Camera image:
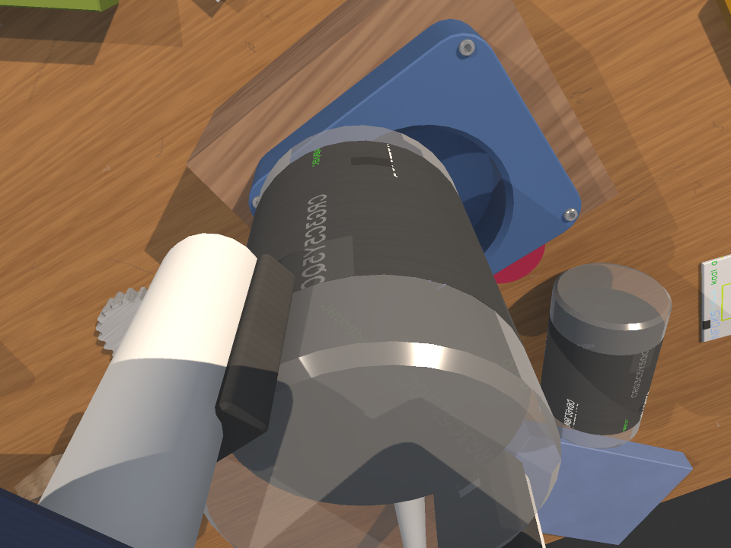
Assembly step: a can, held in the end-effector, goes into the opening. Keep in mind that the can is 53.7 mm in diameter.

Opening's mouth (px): [421, 215]
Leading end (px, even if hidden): [358, 220]
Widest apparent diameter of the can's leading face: 185 px
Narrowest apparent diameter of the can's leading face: 164 px
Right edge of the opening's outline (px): [507, 199]
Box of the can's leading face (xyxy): [265, 130, 450, 295]
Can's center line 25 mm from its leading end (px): [362, 271]
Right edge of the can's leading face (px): [450, 203]
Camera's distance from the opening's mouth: 18.5 cm
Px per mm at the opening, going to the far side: 2.7

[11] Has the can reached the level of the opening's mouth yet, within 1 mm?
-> No
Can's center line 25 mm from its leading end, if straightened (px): [363, 272]
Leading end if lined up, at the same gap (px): [433, 260]
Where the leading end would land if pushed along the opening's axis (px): [355, 178]

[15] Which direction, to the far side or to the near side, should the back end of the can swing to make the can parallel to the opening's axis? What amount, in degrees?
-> 1° to the far side

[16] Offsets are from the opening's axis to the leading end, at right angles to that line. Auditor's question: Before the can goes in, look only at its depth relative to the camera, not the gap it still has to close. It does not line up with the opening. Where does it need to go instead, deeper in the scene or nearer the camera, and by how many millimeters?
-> Deeper in the scene, 17.1 mm
